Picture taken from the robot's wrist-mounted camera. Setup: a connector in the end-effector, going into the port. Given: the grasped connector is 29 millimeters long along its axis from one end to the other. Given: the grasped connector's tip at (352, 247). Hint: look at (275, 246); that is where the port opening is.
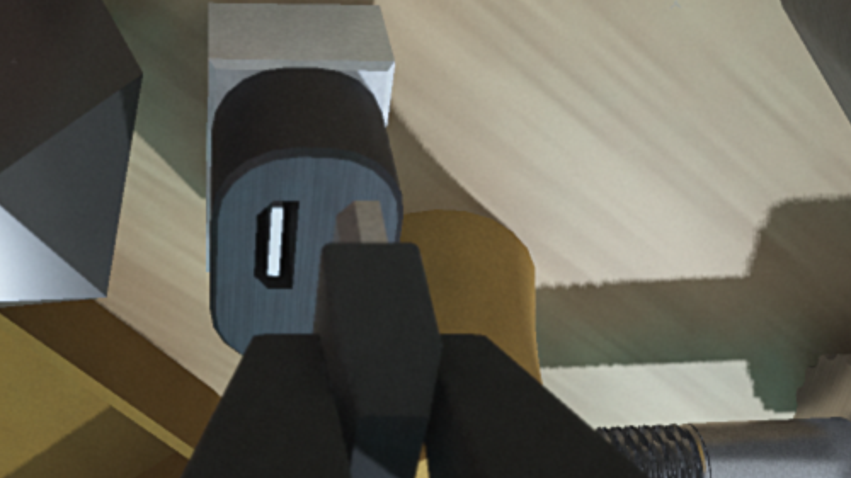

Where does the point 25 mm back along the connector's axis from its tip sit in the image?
(381, 426)
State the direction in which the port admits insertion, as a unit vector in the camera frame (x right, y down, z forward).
[-0.01, -0.59, 0.81]
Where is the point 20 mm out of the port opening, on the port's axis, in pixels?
(284, 359)
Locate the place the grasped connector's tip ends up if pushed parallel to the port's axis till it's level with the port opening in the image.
(339, 173)
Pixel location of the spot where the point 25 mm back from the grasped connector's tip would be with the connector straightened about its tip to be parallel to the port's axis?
(380, 420)
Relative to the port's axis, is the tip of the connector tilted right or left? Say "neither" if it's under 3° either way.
neither
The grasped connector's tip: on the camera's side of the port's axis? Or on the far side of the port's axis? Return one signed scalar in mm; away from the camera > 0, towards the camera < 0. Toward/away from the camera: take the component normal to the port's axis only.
-10.4
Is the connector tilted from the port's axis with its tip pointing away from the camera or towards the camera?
towards
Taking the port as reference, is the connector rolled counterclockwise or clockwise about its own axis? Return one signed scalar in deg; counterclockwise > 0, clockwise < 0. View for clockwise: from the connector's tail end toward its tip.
0
